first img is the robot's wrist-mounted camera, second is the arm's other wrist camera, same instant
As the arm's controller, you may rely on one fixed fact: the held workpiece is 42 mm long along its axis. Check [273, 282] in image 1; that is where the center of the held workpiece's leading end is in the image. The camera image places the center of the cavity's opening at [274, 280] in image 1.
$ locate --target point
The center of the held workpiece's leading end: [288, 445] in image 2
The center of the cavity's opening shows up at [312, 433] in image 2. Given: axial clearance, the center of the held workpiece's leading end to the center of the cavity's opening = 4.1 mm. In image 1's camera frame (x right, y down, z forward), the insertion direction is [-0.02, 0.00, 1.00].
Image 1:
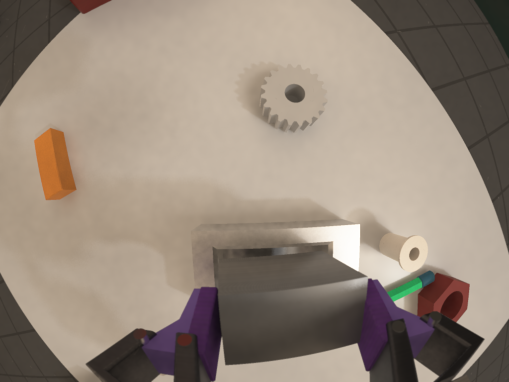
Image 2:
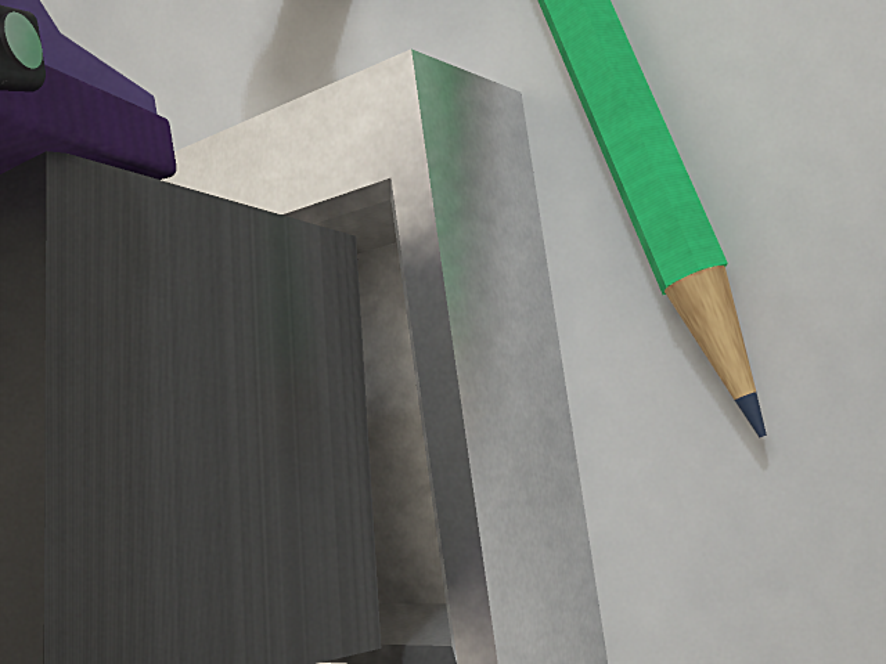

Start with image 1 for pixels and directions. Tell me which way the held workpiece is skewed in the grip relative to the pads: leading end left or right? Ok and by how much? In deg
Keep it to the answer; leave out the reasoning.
Left, 10 degrees
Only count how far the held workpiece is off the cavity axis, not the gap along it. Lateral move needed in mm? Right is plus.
1.0 mm
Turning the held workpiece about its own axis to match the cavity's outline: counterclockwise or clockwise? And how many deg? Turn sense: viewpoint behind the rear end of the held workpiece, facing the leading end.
0 degrees
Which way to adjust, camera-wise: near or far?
Far.
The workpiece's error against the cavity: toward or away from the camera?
Toward
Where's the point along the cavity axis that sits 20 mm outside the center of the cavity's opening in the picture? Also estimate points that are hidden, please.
[279, 297]
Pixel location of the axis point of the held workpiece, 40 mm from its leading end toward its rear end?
[297, 322]
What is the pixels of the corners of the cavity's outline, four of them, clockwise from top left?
[216, 250], [329, 245], [327, 305], [220, 311]
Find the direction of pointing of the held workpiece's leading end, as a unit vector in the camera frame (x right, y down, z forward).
[-0.13, 0.01, 0.99]
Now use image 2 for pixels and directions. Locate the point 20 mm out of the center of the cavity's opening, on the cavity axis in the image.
[191, 448]
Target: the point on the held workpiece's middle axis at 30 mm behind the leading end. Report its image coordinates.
[78, 441]
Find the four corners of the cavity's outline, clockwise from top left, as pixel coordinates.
[205, 254], [380, 197], [442, 650], [251, 645]
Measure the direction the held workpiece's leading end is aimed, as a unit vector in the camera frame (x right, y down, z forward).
[0.60, 0.11, 0.80]
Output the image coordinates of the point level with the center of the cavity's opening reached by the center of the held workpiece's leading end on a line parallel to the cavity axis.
[310, 442]
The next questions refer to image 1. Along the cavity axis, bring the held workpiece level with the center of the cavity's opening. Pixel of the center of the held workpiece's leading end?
[272, 279]
